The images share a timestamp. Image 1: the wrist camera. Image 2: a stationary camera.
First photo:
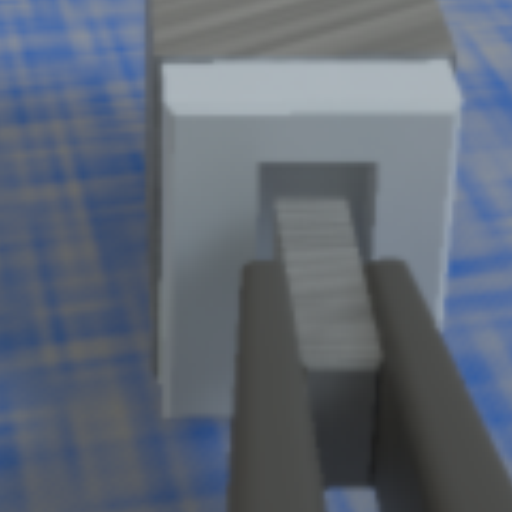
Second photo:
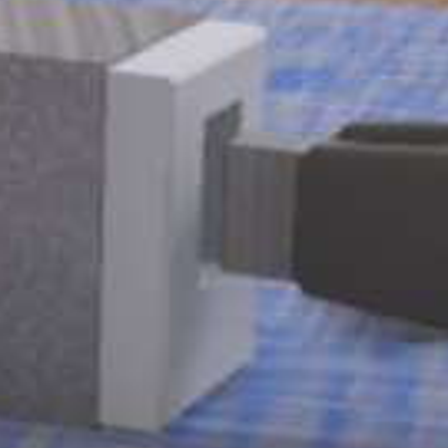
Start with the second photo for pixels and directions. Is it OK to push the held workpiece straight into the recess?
Yes. It's lined up and straight, so push it straight in.
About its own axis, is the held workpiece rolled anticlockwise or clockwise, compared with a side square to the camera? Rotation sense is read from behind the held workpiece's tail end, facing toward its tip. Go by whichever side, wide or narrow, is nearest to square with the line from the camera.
anticlockwise
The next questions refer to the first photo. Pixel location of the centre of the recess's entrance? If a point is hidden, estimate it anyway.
[314, 242]
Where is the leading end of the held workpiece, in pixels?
[306, 255]
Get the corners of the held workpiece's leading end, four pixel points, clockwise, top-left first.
[279, 200], [339, 199], [333, 309], [275, 310]
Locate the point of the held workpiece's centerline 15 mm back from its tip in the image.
[325, 359]
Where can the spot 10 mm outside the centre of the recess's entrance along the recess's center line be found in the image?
[326, 307]
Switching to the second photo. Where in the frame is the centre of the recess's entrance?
[220, 194]
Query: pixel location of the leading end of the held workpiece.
[230, 200]
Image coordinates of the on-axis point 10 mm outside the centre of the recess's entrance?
[300, 204]
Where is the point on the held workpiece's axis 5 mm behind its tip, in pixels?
[270, 205]
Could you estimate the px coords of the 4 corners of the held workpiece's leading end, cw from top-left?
[223, 146], [242, 135], [237, 253], [218, 266]
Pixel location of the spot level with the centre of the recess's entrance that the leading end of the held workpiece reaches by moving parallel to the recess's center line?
[217, 198]
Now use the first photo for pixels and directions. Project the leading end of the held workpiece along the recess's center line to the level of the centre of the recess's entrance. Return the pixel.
[304, 245]
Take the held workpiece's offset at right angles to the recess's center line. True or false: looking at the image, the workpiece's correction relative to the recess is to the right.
True
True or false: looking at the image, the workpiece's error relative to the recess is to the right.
False
